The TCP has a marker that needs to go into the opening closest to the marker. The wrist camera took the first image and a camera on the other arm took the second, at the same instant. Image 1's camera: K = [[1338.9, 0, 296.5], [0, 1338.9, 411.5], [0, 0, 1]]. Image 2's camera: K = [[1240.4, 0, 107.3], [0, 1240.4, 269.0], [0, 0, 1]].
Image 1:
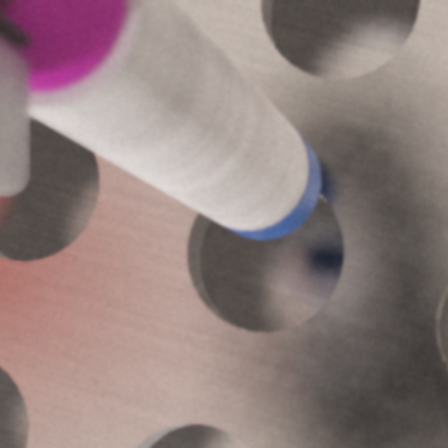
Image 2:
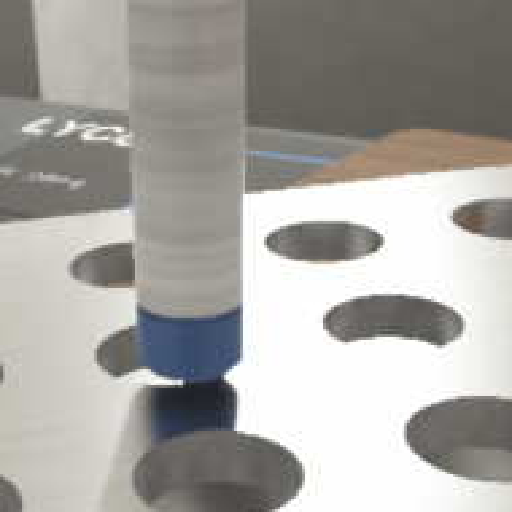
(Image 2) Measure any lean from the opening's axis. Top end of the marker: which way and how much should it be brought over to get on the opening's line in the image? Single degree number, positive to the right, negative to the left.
-1.9°

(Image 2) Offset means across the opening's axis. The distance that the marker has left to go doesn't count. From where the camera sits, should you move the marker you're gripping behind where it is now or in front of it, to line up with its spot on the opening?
Behind

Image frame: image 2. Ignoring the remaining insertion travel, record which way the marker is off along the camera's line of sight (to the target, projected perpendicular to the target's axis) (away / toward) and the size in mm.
Toward, 7 mm

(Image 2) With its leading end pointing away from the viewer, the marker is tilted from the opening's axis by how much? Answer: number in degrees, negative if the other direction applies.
-0.8
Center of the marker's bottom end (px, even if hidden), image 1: (265, 183)
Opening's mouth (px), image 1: (264, 252)
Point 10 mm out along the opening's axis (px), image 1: (249, 242)
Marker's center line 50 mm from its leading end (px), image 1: (140, 82)
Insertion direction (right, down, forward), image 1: [0.15, 0.00, 0.99]
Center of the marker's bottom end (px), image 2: (190, 361)
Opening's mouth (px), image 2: (166, 350)
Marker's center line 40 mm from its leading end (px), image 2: (186, 57)
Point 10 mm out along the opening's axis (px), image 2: (162, 283)
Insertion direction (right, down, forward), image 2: [0.07, 0.92, 0.39]
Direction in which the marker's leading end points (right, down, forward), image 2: [0.04, 0.93, 0.37]
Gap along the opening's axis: 2 mm
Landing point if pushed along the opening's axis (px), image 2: (191, 375)
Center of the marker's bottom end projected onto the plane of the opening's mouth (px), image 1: (268, 186)

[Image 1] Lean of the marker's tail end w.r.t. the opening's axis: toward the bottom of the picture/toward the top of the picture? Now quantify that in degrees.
Up, 0.1°

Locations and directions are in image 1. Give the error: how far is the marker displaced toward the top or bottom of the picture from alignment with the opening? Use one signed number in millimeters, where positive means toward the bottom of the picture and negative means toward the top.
-8 mm

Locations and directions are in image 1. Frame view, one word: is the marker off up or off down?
up
